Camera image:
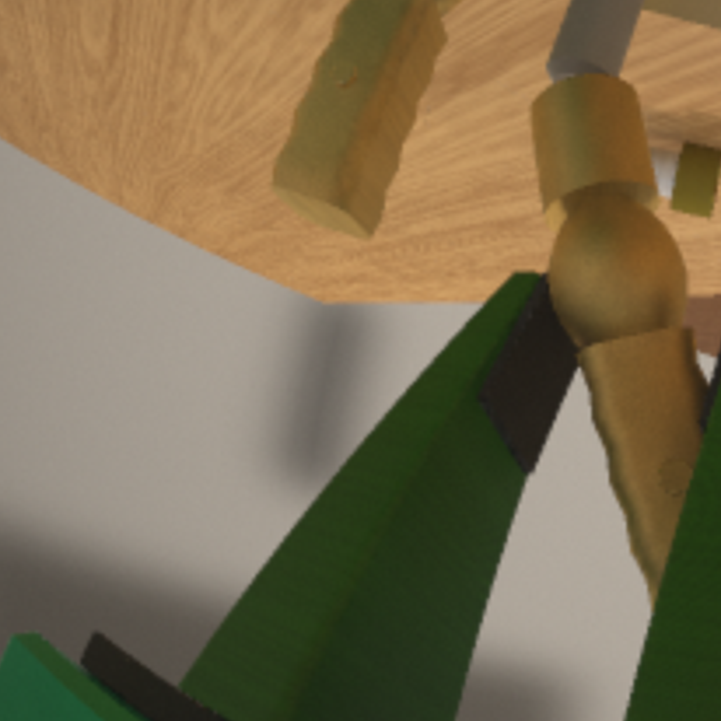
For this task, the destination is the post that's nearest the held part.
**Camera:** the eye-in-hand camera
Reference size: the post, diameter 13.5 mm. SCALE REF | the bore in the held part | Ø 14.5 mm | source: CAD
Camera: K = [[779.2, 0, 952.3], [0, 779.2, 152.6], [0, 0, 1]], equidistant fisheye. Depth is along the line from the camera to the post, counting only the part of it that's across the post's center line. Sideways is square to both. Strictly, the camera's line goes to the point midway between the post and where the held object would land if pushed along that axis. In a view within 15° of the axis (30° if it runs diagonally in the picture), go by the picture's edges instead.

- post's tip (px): (577, 87)
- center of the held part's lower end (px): (583, 106)
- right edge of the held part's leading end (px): (636, 105)
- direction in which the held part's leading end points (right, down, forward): [-0.36, -0.85, 0.37]
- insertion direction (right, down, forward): [0.08, -0.89, 0.44]
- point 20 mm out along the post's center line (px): (544, 192)
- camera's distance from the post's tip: 14.1 cm
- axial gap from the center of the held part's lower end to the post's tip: 5 mm
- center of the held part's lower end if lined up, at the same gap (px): (568, 114)
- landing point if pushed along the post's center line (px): (592, 79)

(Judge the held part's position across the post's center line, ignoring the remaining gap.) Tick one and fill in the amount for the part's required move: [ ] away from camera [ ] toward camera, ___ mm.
Away from camera, 5 mm

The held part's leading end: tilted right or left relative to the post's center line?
left
